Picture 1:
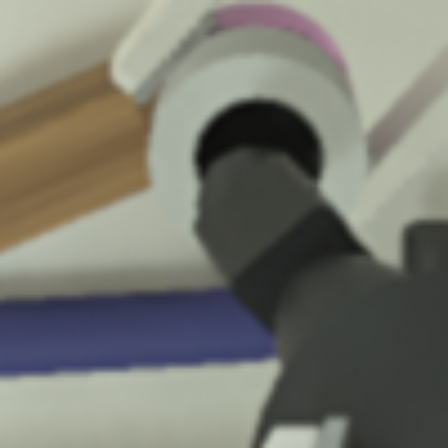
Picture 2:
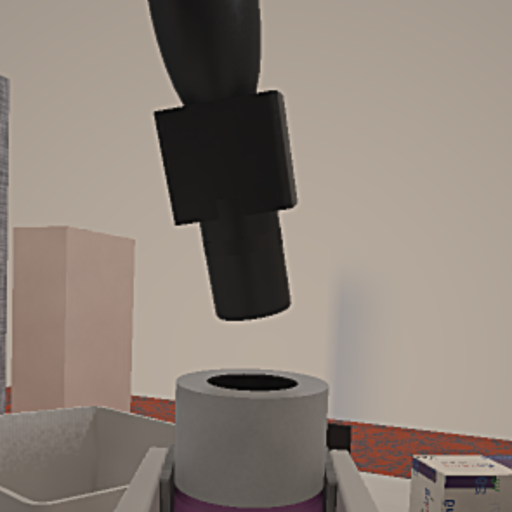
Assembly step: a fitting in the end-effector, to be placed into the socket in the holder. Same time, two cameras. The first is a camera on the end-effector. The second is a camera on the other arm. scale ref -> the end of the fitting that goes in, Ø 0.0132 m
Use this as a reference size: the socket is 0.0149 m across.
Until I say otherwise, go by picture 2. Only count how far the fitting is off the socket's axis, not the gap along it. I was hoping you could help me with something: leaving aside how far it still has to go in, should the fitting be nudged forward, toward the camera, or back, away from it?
forward
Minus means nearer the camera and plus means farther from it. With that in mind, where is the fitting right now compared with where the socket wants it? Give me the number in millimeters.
+1.6 mm
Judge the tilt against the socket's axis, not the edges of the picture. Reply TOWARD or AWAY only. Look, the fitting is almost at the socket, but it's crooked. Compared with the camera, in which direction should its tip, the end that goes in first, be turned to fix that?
TOWARD
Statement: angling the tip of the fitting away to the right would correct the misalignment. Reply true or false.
false
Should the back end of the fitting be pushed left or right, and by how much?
Right, 10.9°
